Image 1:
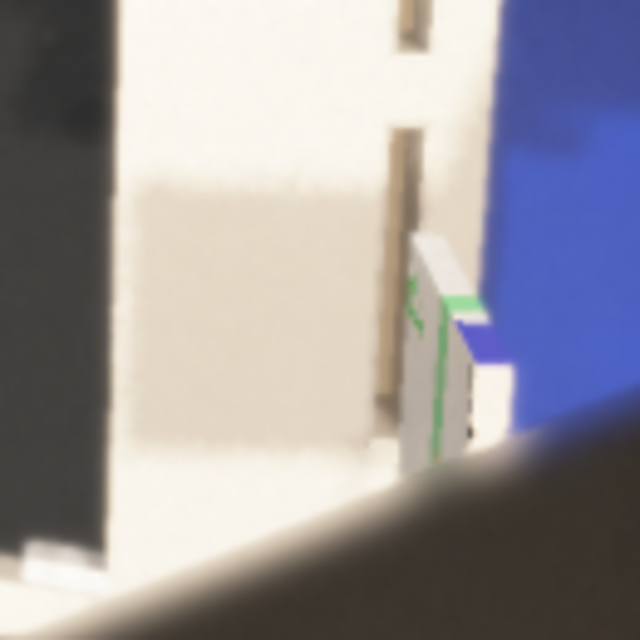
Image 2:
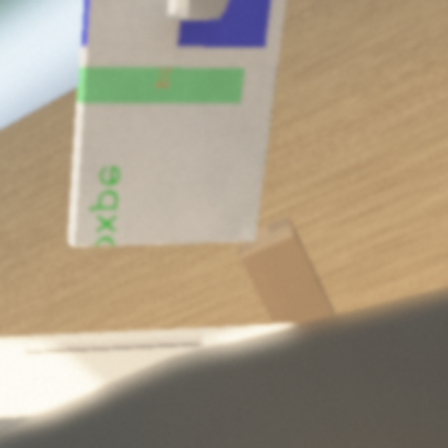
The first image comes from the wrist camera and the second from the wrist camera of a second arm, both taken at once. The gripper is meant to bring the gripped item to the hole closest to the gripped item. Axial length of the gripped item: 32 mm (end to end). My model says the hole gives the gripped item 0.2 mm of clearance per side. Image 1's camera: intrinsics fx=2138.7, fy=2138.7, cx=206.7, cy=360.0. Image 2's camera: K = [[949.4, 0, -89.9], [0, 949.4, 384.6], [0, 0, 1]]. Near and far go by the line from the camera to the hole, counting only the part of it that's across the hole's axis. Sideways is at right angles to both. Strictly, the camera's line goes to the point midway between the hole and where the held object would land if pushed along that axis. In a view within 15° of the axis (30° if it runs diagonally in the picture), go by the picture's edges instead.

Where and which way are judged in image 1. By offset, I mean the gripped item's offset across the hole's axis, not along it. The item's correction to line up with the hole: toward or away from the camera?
Toward
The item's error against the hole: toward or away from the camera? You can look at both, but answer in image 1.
Away
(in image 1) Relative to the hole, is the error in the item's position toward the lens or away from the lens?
Away from the lens
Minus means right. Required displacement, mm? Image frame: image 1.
-2 mm
